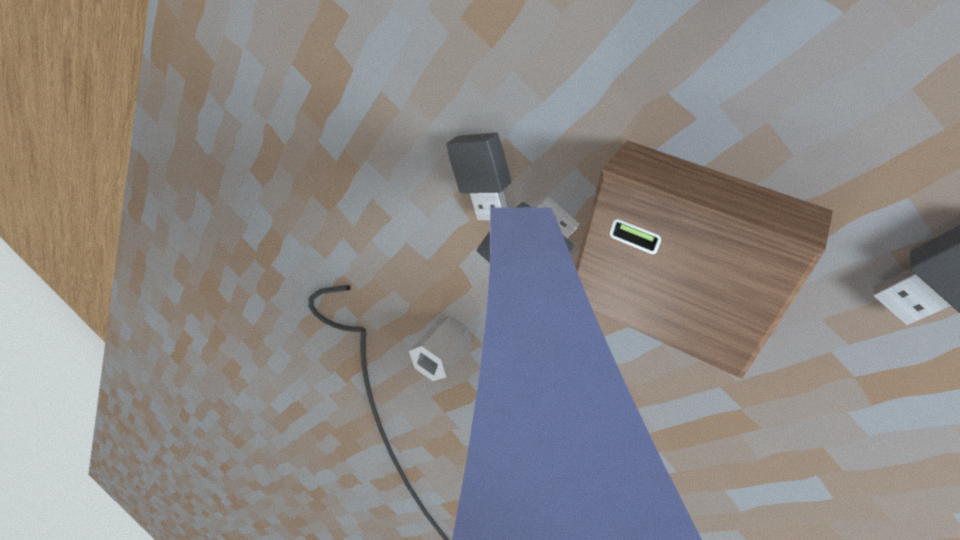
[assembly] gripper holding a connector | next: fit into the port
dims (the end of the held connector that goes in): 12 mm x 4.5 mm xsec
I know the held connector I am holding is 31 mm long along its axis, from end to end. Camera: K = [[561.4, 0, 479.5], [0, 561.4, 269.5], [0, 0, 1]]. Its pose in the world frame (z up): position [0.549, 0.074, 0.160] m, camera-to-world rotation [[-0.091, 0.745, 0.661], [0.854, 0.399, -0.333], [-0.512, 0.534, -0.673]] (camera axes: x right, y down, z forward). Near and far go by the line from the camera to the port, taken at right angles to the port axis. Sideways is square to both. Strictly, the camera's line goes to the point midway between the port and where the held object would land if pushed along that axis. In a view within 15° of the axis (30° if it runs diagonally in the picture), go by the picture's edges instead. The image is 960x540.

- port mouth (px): (635, 236)
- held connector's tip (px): (559, 215)
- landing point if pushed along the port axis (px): (569, 203)

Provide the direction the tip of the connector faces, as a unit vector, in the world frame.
[0.09, 0.00, -1.00]

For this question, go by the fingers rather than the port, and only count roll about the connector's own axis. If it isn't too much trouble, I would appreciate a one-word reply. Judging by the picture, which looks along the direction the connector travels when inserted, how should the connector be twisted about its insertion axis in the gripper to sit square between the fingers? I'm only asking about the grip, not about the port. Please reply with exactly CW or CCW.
CCW

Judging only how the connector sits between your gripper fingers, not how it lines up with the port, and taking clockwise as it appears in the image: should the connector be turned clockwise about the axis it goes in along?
No

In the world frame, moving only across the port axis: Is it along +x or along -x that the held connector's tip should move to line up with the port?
+x

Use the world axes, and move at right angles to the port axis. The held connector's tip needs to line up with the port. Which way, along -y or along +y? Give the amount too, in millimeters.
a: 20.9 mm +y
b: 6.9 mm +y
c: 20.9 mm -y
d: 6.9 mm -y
a

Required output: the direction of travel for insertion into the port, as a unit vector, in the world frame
[0.00, 0.00, -1.00]

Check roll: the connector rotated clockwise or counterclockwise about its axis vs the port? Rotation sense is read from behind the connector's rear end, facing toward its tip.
clockwise

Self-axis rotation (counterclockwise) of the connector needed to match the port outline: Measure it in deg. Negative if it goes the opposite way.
+22
